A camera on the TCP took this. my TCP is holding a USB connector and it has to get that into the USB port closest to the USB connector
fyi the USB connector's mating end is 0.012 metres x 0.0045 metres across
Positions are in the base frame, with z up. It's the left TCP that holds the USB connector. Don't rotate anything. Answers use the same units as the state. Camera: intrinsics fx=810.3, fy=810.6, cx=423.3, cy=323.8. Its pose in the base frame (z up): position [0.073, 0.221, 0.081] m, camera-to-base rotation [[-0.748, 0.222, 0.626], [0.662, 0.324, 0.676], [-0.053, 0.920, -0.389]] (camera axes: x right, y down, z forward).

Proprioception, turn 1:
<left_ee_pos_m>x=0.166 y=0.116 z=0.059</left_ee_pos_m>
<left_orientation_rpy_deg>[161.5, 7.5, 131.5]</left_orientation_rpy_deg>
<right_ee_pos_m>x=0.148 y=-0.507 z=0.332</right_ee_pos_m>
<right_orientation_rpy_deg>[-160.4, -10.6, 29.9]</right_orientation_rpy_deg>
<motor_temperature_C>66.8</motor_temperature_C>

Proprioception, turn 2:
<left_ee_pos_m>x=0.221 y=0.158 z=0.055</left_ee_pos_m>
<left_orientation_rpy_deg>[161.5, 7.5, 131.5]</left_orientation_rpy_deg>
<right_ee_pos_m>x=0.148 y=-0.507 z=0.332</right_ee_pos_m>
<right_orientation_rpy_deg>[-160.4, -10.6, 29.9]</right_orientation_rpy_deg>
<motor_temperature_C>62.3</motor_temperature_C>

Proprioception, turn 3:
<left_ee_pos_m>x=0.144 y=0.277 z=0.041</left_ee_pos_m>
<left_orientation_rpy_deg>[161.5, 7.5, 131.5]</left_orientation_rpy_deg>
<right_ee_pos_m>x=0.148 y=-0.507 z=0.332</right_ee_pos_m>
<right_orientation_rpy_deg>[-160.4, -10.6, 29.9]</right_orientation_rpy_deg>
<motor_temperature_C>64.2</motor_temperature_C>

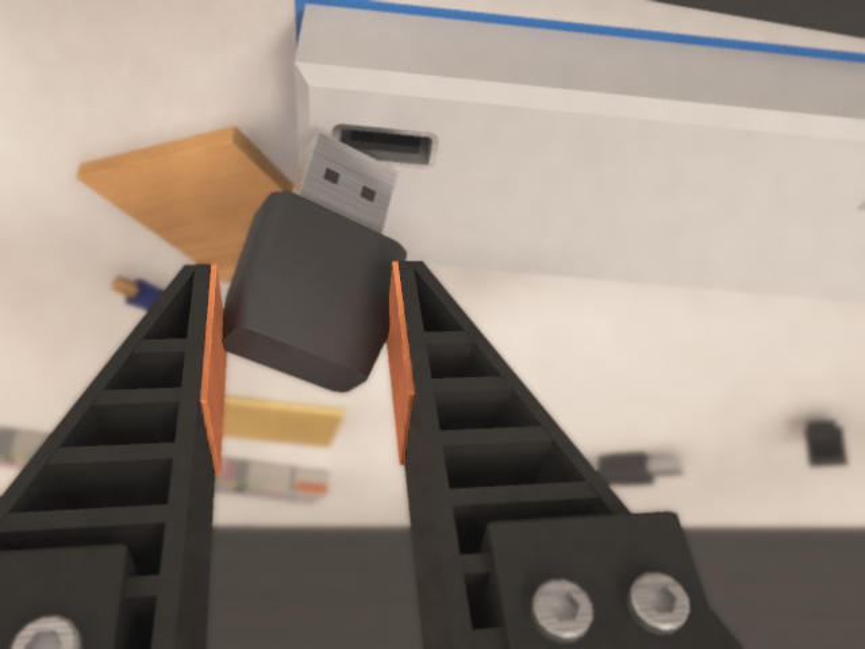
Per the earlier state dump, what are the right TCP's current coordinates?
x=0.148 y=-0.507 z=0.332
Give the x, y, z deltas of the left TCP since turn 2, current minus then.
x=-0.077 y=0.119 z=-0.014
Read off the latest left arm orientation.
[161.5, 7.5, 131.5]
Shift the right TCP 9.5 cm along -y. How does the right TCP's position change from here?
x=0.000 y=-0.095 z=0.000
